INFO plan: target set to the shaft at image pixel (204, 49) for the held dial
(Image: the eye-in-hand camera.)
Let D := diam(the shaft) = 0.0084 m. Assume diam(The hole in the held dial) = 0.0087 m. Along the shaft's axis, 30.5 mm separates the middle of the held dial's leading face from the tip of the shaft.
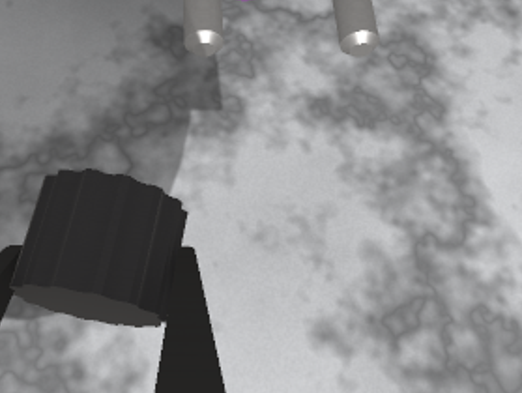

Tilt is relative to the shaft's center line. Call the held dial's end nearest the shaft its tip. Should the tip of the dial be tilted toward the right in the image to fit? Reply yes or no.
no

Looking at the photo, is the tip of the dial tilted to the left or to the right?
To the right.

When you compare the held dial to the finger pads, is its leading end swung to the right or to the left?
Right

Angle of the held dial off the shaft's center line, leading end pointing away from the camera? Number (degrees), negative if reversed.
-3

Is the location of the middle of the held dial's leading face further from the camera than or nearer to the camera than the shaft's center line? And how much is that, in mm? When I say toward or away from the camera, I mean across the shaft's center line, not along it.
Further, 8 mm

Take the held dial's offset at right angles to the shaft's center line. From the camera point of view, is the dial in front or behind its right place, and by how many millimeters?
Behind, 8 mm

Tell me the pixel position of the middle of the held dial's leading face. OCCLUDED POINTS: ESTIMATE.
[115, 200]

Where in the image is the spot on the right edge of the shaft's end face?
[215, 50]

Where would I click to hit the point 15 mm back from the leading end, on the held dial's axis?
[96, 275]

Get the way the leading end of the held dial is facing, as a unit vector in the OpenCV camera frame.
[0.17, -0.88, 0.44]

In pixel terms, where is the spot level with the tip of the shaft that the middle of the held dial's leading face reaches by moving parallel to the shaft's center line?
[121, 71]

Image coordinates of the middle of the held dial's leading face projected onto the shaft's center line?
[208, 182]

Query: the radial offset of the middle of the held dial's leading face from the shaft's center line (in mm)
19 mm
